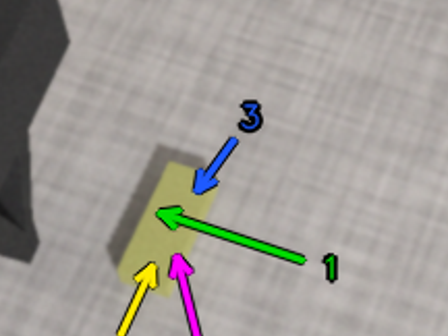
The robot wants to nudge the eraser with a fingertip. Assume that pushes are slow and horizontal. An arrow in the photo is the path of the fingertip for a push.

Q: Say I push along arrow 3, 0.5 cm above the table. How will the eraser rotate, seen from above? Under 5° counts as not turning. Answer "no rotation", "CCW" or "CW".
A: no rotation
